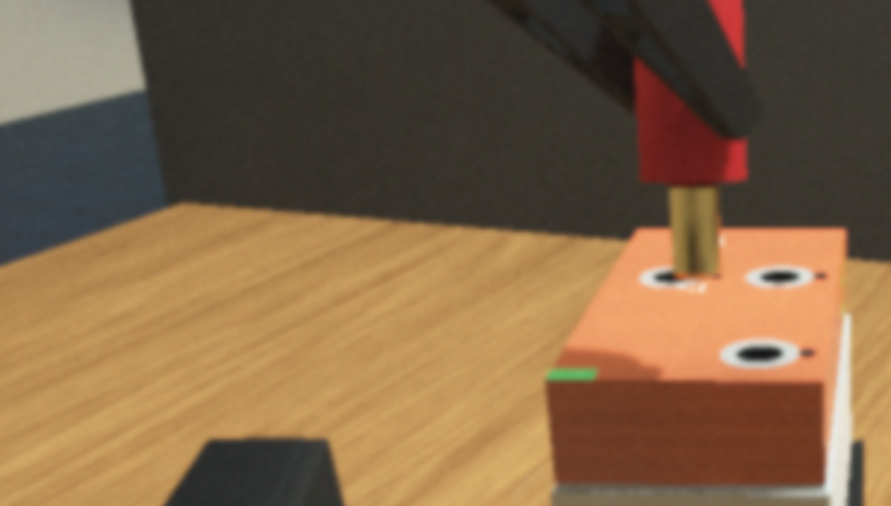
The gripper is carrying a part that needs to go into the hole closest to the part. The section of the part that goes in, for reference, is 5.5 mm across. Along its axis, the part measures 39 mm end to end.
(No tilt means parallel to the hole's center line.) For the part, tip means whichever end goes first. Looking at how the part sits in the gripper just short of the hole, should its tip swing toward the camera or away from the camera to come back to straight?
Its tip should swing 10° away from the camera.
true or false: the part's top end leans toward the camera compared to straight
false
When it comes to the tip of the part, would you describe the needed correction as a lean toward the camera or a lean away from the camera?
Away
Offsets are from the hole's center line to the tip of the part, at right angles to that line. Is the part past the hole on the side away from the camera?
No
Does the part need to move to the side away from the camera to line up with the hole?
Yes
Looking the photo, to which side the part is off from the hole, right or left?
Left
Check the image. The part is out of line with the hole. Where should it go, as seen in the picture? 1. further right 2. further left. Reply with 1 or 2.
1
